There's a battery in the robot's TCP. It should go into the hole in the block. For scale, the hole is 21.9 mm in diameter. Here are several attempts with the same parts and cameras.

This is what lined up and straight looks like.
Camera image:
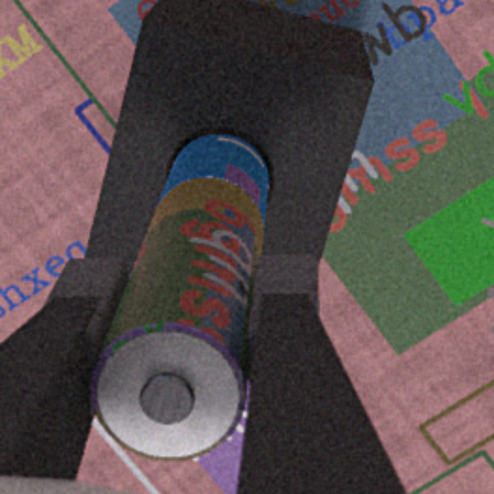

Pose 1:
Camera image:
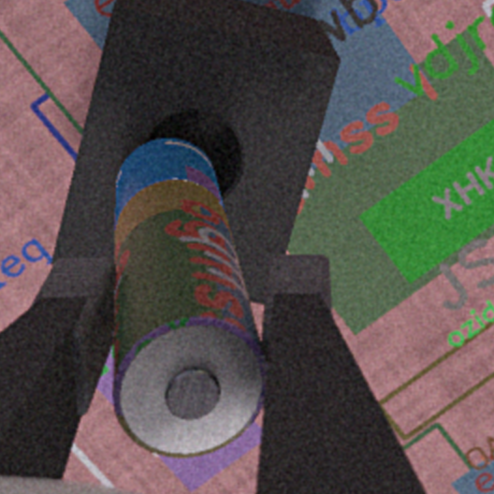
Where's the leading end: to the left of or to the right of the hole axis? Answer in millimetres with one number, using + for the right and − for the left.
-5.1

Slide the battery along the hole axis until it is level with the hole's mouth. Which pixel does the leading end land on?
[167, 175]

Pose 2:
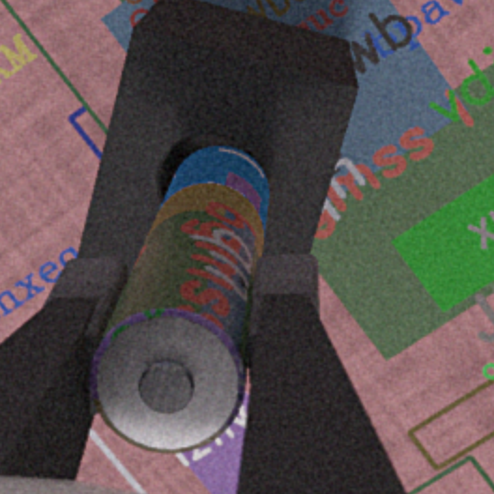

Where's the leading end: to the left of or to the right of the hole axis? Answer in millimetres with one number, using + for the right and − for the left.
3.0

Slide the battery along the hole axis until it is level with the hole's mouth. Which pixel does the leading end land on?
[222, 182]

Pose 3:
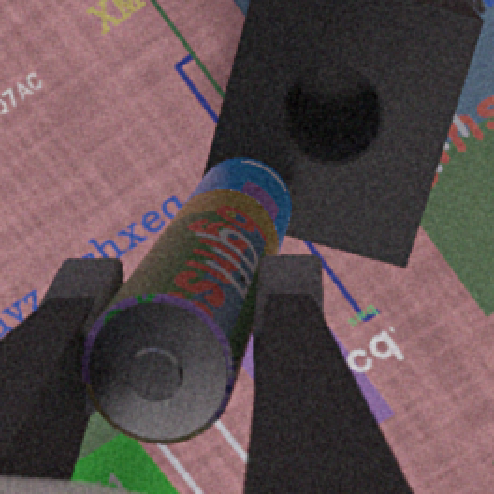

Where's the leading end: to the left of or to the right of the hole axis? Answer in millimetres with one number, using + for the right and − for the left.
-16.5

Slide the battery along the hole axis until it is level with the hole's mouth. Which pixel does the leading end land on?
[247, 188]

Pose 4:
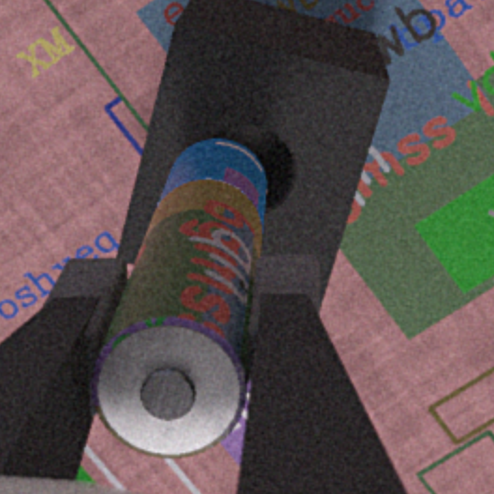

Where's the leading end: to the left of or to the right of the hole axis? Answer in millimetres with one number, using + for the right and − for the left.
-5.6

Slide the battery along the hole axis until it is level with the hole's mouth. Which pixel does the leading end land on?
[224, 159]

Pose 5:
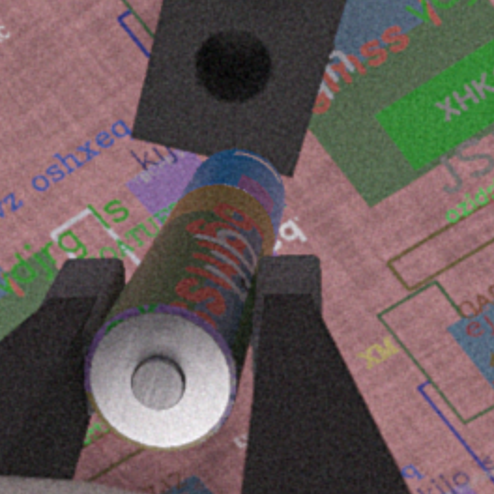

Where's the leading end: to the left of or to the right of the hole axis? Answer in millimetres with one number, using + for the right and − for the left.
6.6

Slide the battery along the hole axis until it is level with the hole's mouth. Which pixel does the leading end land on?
[254, 75]
